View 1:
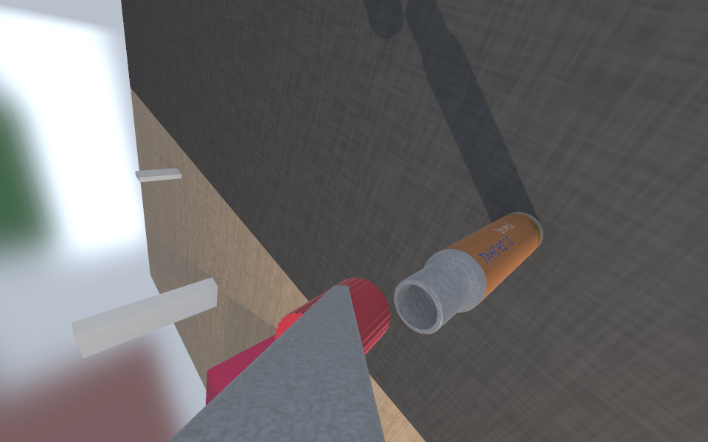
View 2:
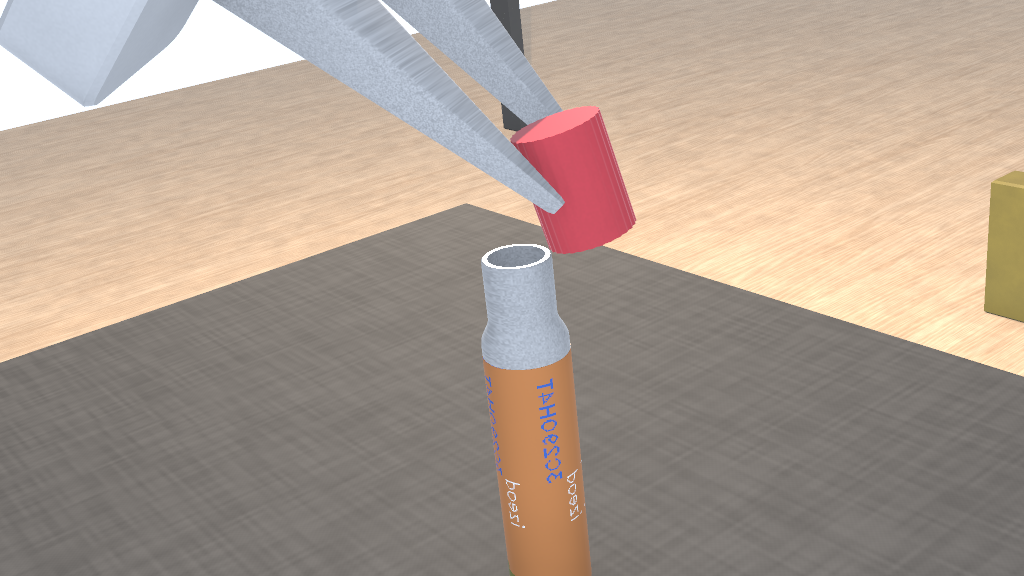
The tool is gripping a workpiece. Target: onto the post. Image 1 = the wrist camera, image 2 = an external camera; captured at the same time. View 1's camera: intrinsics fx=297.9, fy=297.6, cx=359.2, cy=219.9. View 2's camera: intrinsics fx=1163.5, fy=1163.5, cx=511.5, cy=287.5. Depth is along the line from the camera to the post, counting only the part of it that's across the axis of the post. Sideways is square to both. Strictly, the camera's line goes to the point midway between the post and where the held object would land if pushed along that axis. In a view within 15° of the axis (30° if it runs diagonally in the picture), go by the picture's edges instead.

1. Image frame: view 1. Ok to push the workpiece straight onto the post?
Not yet. Swing the workpiece's back end 6° up in the image and 13° away from the camera, pivoting on its leading end. Shift the workpiece 8.8 mm down in the image and 17.1 mm toward the camera. Then guide it straight on.
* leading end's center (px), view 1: [361, 308]
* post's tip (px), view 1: [416, 307]
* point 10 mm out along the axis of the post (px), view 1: [396, 321]
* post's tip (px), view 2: [516, 256]
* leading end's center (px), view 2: [592, 233]
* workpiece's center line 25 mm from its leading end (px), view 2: [559, 137]
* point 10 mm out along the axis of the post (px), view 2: [512, 217]
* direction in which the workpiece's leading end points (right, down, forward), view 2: [0.34, 0.88, 0.33]
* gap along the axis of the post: 5.1 mm
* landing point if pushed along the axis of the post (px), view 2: [594, 252]
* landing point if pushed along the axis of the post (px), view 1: [371, 302]
